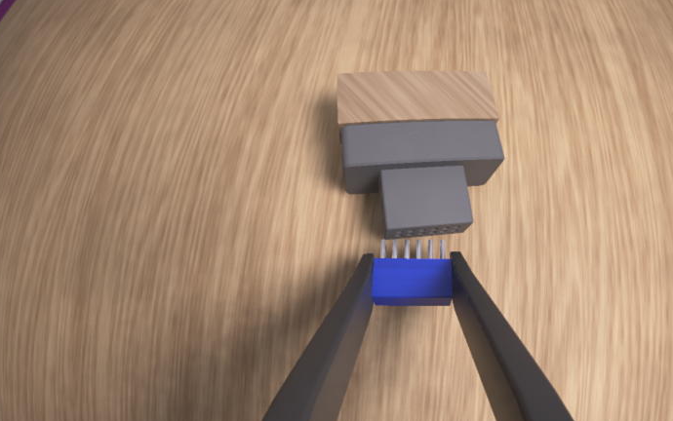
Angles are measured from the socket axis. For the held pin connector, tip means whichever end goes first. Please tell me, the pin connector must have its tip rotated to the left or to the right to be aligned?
To the left.

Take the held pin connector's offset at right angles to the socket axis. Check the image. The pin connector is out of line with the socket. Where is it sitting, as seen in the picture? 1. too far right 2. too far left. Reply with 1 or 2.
2

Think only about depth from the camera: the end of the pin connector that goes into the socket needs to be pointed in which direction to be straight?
Toward the camera

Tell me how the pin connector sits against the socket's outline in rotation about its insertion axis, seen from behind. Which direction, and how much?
Counterclockwise, 7 degrees
